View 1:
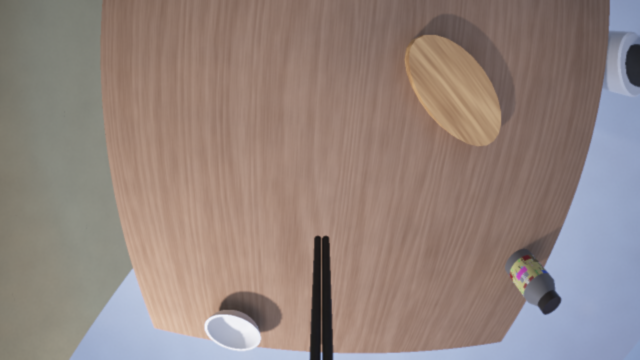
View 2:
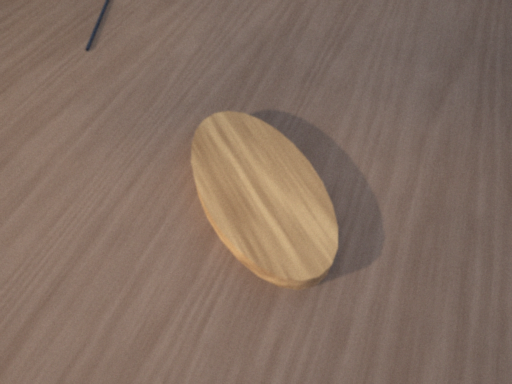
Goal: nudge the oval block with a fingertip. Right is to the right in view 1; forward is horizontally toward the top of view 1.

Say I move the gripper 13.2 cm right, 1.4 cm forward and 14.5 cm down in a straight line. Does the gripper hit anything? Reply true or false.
false
